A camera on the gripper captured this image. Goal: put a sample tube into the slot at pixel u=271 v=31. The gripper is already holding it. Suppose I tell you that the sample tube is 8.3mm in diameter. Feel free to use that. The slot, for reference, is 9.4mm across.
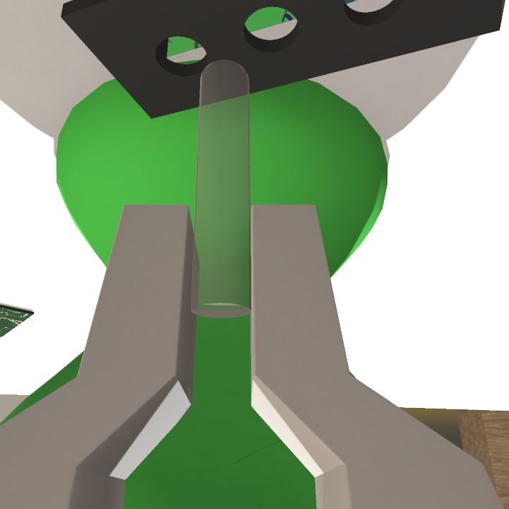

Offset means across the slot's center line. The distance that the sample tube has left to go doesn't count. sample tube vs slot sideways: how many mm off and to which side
7.9 mm, left

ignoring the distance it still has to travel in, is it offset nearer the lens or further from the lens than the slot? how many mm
further from the lens, 3.1 mm

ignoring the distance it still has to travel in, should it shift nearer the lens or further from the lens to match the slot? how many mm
nearer the lens, 3.1 mm
